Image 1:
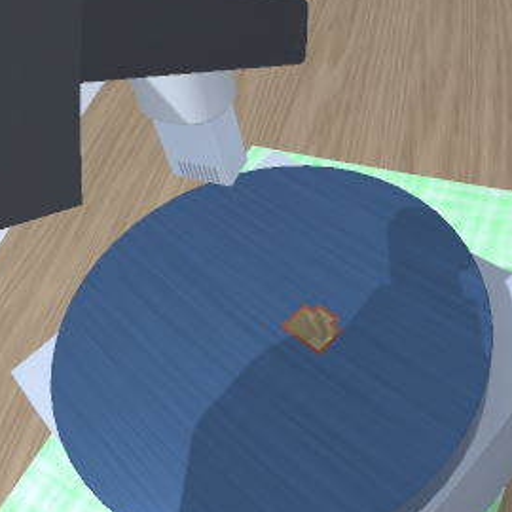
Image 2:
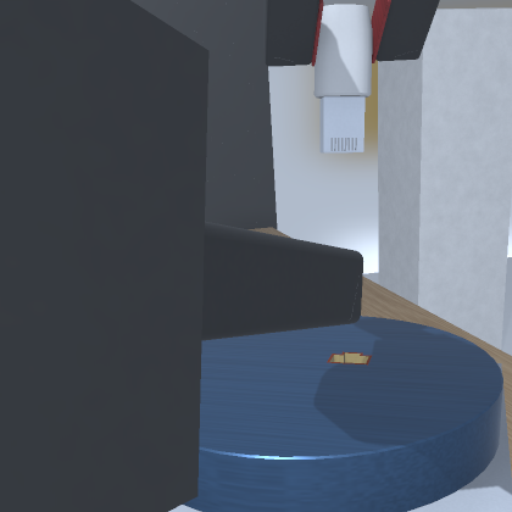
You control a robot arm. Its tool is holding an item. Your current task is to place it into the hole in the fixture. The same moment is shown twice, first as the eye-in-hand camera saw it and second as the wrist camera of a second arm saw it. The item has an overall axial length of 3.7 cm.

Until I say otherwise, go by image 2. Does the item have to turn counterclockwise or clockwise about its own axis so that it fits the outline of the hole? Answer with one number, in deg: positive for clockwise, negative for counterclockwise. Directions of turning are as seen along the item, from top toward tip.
22

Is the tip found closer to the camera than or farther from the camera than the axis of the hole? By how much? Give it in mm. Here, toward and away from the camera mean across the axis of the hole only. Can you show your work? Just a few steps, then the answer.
Image 2: tip at (341, 152), hole at (349, 359)
Image 1: tip at (210, 168), hole at (311, 328)
Let g be the gap along the axis, d the offset away from image 2's camera, and s the offset to the right in image 2
s ≈ -1.1 mm
In image 2 it looks 59.8 mm out along the axis: 0.94 g + 0.35 d = 59.8
In image 1 it looks -6.6 mm across the axis (right is positive): 0.76 d + 0.65 s = -6.6
Solving: g = 66.5 mm, d = -7.7 mm
Answer: 7.7 mm closer

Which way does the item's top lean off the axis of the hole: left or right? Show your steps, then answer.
Tip at (341, 152)
30 mm back along its center line: (343, 38)
If it were straight, that would be at (339, 38)
The difference has a component of 4.1 px right
At about 3.66 px/mm, that's 4.1 / 3.66 = 1.1 mm
Its top leans asin(1.1 / 30) = 2° that way, so its tip points left
Answer: Right

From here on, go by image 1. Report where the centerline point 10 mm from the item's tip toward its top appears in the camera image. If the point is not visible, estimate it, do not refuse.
(196, 124)

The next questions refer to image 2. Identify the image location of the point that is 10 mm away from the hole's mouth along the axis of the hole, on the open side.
(349, 330)

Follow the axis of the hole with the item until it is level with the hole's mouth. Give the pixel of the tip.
(346, 367)

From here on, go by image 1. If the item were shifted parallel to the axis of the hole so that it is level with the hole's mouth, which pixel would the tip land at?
(291, 350)
